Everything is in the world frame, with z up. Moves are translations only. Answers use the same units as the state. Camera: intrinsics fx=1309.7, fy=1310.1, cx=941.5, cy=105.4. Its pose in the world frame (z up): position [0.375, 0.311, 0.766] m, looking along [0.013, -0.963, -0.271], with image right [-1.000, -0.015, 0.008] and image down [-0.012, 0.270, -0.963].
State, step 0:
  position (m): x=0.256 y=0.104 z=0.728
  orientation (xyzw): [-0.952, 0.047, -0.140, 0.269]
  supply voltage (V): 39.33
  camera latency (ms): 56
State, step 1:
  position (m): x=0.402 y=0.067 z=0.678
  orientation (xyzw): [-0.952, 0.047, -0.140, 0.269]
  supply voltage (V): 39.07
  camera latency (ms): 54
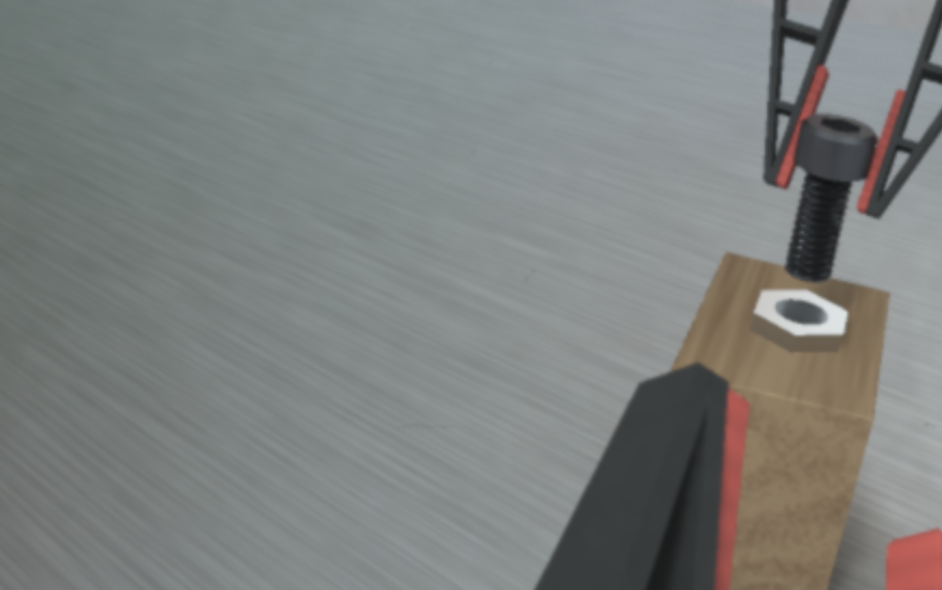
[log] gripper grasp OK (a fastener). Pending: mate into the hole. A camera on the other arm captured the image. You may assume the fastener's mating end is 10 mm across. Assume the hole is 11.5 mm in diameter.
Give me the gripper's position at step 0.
x=0.256 y=0.104 z=0.728

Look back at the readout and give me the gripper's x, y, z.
x=0.402 y=0.067 z=0.678

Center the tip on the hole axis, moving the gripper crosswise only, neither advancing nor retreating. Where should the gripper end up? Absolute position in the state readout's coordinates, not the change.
x=0.401 y=0.064 z=0.678

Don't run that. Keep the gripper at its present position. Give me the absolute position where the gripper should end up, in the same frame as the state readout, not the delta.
x=0.402 y=0.067 z=0.678

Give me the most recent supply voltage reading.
39.07 V
